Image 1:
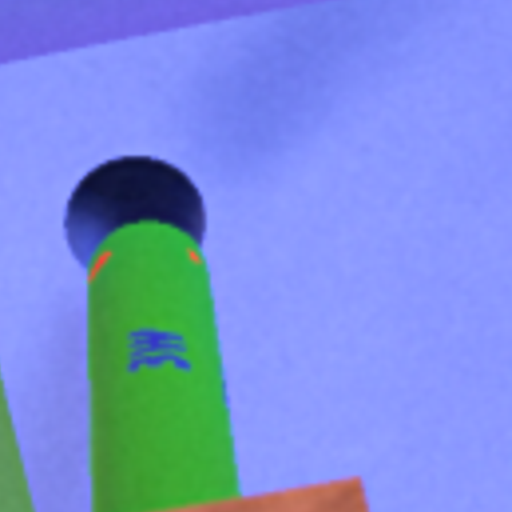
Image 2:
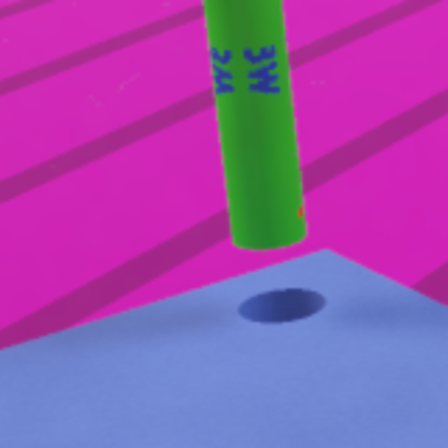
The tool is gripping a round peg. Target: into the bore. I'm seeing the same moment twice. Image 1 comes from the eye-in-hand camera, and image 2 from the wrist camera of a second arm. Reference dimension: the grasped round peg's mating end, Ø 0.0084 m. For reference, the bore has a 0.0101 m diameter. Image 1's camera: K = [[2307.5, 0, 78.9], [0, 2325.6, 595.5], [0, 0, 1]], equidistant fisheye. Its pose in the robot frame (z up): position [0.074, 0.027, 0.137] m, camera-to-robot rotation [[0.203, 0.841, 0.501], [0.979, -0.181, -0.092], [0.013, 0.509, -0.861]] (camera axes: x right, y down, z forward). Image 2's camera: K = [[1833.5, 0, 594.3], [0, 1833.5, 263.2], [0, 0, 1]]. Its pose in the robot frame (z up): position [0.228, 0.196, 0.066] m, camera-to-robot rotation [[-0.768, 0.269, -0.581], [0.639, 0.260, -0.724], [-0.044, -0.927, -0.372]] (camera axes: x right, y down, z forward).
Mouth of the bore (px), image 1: x=135, y=222
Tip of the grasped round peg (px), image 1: x=148, y=280
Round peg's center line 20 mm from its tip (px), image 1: x=158, y=408
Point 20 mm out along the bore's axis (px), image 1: x=146, y=338
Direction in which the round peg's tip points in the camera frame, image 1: [-0.01, -0.50, 0.86]
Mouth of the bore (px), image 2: x=282, y=305
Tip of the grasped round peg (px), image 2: x=269, y=237
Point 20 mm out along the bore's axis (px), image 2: x=263, y=140
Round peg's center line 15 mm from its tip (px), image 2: x=255, y=109
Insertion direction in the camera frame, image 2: [0.04, 0.93, 0.37]
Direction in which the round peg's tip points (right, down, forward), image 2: [0.04, 0.93, 0.36]
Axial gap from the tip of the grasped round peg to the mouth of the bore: 9 mm
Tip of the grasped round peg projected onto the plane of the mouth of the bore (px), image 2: x=278, y=308
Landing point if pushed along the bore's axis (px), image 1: x=143, y=231
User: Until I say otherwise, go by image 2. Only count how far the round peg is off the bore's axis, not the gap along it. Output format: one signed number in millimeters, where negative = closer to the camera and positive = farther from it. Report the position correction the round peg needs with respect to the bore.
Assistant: 1
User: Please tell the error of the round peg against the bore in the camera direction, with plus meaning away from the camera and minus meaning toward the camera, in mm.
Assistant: -1 mm
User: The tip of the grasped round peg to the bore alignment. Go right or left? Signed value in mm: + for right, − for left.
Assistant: 1
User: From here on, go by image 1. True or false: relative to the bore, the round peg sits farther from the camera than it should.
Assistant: True
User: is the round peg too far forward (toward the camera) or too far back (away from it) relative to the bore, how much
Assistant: too far back, 1 mm
